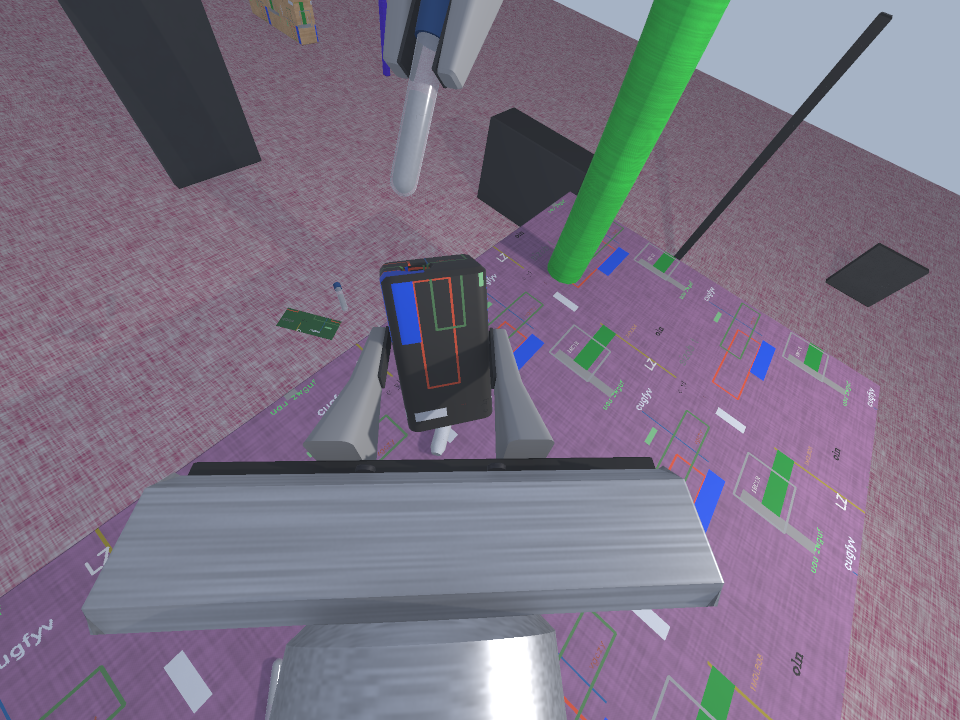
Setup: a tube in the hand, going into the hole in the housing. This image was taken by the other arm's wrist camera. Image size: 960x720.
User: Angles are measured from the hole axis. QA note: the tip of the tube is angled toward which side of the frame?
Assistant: Left
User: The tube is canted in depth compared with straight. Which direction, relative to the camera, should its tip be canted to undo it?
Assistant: Away from the camera
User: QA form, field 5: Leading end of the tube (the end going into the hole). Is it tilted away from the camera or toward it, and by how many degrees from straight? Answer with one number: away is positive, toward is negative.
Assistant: -5°
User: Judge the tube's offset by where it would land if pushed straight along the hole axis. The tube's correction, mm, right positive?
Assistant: 1.3 mm
